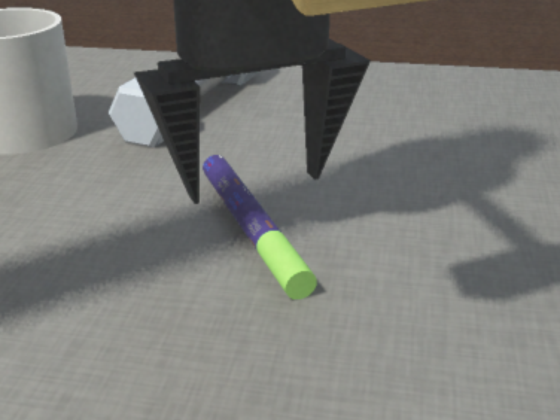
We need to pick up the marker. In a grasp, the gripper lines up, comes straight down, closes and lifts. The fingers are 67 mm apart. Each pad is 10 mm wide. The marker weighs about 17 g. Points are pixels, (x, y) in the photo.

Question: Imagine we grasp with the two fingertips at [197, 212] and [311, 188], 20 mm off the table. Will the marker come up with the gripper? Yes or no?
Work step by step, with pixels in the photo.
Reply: Way in: clear.
Between the pads: nothing. They close 4 mm short of it.
Answer: No
